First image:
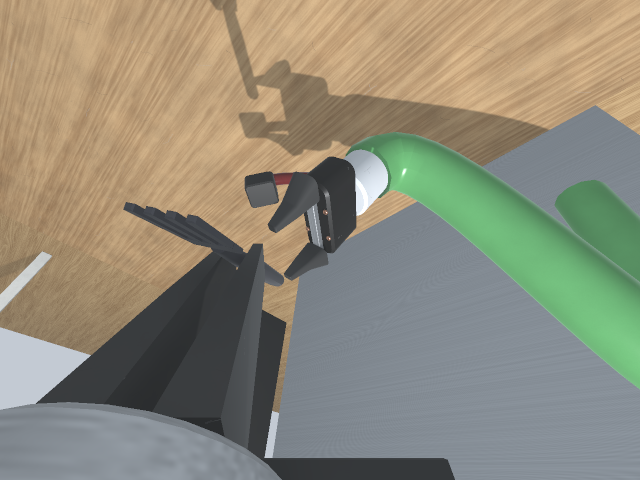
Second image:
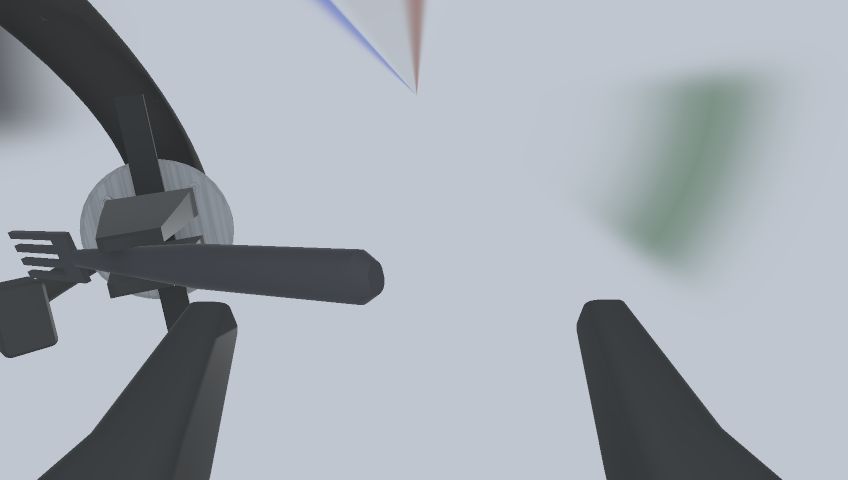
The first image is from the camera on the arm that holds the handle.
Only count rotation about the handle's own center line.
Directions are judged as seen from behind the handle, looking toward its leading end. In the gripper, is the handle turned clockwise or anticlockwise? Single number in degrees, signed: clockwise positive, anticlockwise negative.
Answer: 11
